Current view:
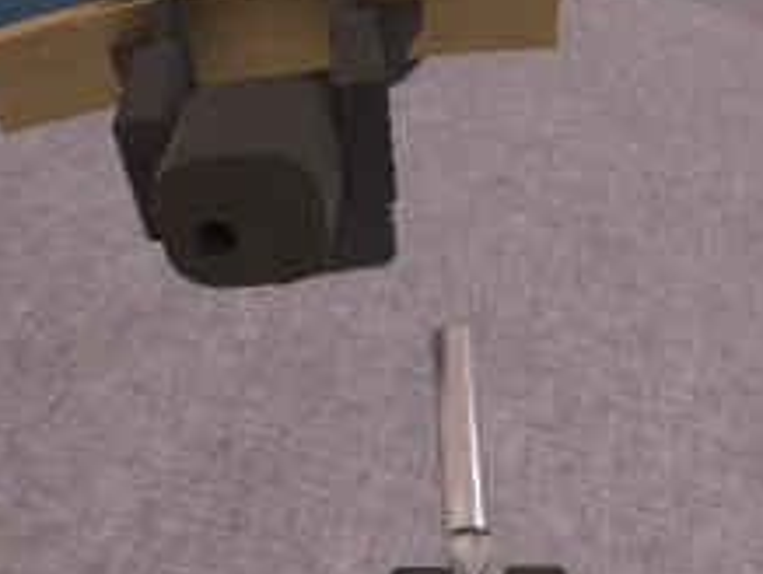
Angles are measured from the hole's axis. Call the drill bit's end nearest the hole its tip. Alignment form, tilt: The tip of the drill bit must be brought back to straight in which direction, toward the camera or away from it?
The tip must be brought back 10° away from the camera.

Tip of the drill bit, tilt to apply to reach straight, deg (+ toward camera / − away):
-10°

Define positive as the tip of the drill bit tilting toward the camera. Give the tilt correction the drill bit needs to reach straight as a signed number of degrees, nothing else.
-10

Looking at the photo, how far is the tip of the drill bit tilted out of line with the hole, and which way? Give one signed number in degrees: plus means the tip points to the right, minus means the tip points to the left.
-6°

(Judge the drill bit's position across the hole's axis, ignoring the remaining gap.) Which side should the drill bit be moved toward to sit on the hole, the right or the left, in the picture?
left

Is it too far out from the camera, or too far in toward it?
Too far out from the camera, 7.4 mm.
